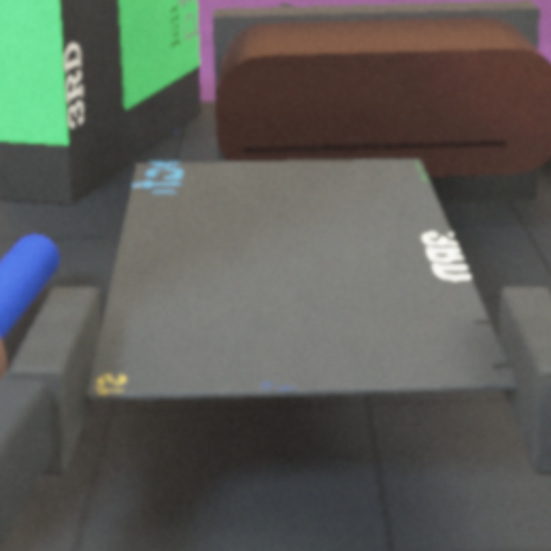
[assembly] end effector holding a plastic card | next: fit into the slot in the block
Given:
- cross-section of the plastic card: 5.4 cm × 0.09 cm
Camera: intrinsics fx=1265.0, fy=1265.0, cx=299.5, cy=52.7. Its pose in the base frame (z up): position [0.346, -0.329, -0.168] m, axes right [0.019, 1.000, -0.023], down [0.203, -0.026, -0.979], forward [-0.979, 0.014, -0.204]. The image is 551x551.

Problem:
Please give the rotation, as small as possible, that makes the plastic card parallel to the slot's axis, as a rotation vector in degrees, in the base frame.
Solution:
[0, -3, -2]
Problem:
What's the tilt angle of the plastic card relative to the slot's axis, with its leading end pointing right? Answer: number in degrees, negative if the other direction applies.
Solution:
-1
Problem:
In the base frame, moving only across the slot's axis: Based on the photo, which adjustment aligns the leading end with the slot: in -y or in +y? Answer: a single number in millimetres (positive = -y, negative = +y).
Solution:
-19.7
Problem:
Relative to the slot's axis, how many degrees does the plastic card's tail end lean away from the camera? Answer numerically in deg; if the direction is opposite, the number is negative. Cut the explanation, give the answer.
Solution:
3
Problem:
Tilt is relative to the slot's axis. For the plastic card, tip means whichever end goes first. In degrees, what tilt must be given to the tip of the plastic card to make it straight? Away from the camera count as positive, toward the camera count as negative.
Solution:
+3°
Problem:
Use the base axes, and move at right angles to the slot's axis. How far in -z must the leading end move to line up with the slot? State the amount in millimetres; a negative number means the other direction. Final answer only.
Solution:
2.8
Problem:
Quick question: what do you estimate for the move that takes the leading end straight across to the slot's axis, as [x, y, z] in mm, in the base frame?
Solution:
[0.0, 19.7, -2.8]
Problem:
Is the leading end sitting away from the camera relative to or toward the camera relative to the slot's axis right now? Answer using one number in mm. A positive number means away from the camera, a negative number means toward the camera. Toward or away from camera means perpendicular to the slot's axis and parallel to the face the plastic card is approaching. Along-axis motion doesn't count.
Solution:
-5.2
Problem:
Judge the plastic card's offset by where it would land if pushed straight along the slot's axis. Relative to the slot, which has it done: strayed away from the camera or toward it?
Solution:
toward
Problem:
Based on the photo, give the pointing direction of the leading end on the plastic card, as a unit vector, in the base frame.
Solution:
[-1.00, -0.03, 0.05]
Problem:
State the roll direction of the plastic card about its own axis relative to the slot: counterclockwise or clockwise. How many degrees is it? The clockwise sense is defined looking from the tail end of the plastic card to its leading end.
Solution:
Clockwise, 1 degree
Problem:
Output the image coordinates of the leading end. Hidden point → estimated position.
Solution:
(279, 163)
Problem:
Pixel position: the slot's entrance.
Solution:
(374, 146)
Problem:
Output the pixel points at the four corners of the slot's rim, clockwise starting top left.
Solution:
(247, 147), (501, 140), (501, 146), (247, 153)
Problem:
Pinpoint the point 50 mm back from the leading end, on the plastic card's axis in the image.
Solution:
(290, 272)
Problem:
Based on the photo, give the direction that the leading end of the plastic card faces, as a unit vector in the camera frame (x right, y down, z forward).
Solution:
[-0.05, -0.25, 0.97]
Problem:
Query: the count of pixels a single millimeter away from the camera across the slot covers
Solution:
4.7
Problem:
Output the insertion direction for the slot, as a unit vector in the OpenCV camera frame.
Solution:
[-0.02, -0.20, 0.98]
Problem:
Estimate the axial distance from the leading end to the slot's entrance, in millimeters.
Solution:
19.1 mm
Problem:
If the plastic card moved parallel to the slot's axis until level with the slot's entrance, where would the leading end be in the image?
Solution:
(278, 136)
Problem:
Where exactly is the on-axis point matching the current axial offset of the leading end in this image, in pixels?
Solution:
(382, 174)
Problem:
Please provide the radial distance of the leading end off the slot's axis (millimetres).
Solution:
19.9 mm
